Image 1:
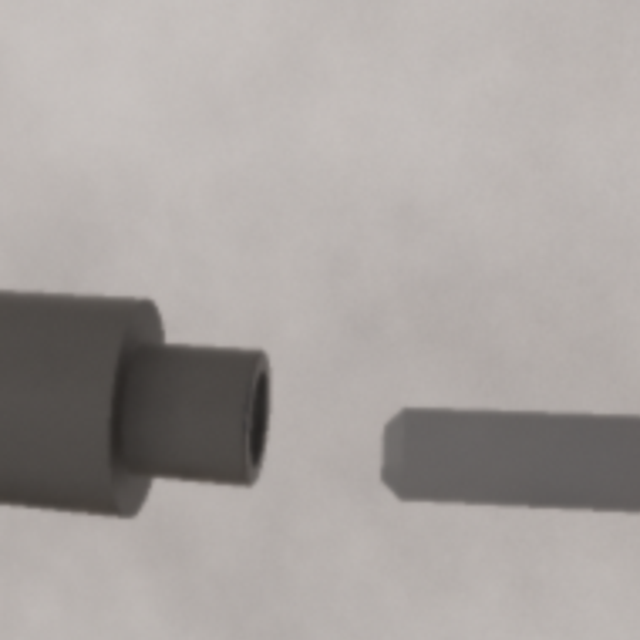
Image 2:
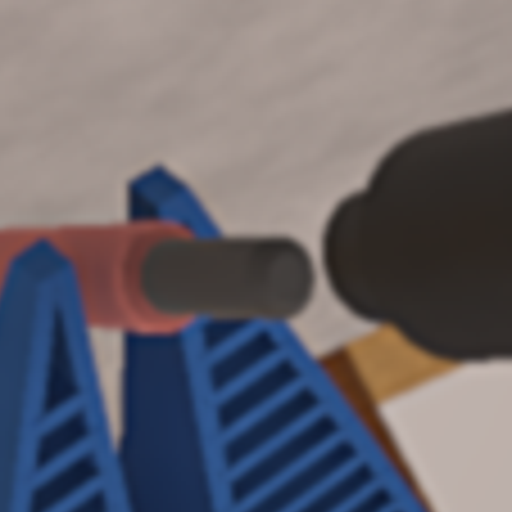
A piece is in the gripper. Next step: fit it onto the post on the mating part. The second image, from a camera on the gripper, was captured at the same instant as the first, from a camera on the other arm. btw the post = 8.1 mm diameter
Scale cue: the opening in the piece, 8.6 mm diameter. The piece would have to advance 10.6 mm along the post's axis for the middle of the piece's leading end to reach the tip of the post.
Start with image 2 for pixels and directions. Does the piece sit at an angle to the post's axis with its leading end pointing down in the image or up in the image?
down
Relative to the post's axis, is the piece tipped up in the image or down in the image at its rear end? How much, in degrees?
5° up
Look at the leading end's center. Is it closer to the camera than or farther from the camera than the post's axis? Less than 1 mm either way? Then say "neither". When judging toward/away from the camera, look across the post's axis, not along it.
farther
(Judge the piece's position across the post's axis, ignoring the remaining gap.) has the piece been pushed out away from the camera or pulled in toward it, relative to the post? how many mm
pushed out away from the camera, 1.8 mm
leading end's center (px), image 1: (259, 419)
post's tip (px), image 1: (382, 453)
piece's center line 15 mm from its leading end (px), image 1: (95, 405)
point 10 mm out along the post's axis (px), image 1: (263, 447)
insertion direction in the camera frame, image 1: [0.96, 0.05, -0.26]
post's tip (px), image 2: (290, 277)
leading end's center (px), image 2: (377, 256)
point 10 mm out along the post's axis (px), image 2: (357, 278)
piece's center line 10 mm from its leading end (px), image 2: (451, 244)
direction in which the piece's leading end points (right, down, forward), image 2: [-0.38, 0.15, 0.91]
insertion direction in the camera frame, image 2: [-0.39, 0.06, 0.92]
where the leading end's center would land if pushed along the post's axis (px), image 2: (306, 256)
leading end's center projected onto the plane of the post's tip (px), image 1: (383, 423)
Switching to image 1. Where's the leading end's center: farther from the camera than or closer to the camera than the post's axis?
farther
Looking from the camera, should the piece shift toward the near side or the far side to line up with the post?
Near side
